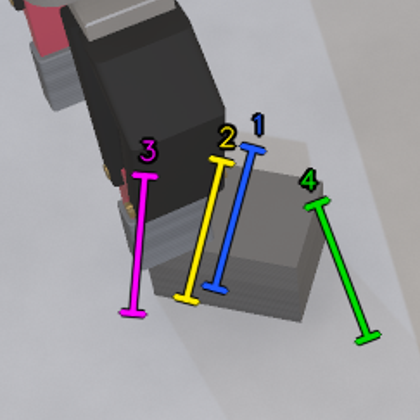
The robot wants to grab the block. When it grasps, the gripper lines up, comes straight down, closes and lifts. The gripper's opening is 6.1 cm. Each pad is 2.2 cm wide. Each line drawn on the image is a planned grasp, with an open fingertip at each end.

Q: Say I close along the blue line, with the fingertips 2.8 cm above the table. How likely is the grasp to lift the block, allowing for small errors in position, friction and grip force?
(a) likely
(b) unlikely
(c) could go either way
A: a
